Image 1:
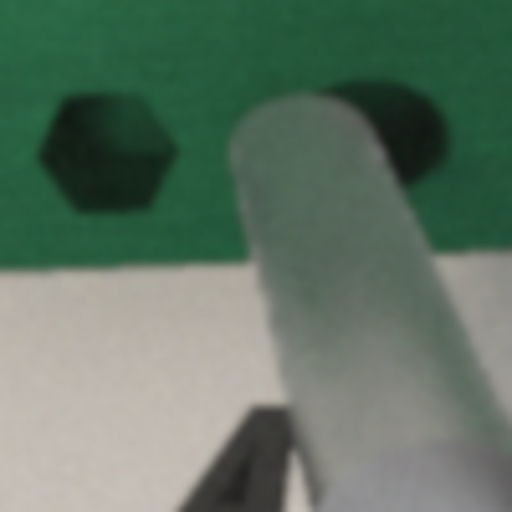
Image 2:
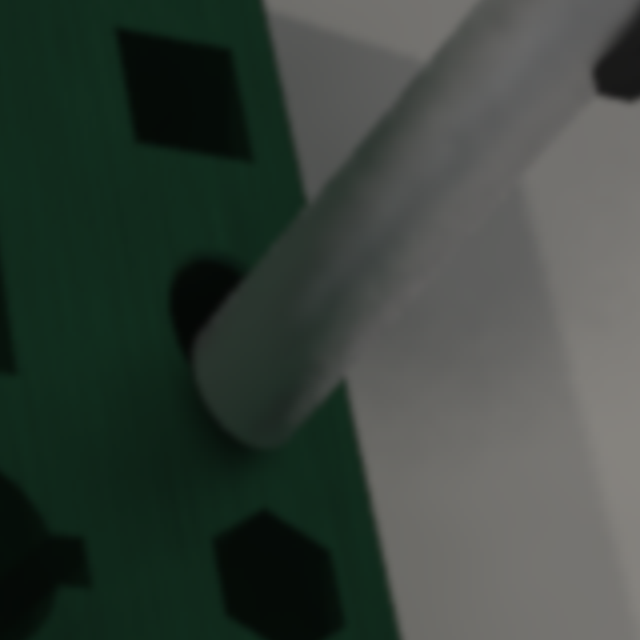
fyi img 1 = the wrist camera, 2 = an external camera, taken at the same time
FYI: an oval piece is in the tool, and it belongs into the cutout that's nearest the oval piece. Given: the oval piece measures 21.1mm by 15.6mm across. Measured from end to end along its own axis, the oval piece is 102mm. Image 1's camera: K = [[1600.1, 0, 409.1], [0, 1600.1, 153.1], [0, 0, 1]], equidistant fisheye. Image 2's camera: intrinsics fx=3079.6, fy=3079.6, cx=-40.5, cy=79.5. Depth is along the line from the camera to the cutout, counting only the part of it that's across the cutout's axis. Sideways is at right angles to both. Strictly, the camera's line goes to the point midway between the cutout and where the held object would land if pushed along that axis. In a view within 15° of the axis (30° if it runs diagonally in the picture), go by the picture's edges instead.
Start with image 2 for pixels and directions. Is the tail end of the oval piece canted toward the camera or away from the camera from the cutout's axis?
Away
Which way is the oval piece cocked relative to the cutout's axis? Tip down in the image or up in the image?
Down
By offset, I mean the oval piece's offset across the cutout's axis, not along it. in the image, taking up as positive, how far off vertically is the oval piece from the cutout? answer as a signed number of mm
-7.3 mm
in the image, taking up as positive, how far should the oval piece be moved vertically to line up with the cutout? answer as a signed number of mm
+7.3 mm
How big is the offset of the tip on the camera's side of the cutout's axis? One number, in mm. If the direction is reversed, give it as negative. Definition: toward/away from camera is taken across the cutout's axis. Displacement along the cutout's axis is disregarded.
+6.7
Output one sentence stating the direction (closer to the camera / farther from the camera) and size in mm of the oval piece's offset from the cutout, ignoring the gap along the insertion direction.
The oval piece is 6.7 mm closer to the camera.
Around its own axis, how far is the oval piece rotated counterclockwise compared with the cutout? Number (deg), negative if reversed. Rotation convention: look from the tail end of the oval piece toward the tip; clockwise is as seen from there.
-1.6
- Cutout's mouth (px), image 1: (368, 142)
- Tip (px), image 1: (301, 146)
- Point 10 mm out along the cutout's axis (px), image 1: (371, 165)
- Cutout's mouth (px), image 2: (229, 326)
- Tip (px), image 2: (244, 384)
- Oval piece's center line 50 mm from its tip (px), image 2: (438, 160)
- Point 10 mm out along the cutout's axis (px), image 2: (266, 291)
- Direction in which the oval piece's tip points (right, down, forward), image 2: [-0.43, 0.63, 0.64]
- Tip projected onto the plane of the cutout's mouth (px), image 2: (239, 389)
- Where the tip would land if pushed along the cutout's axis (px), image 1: (301, 143)
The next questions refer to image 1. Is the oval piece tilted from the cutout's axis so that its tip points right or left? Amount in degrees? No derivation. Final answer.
Left, 7.0 degrees
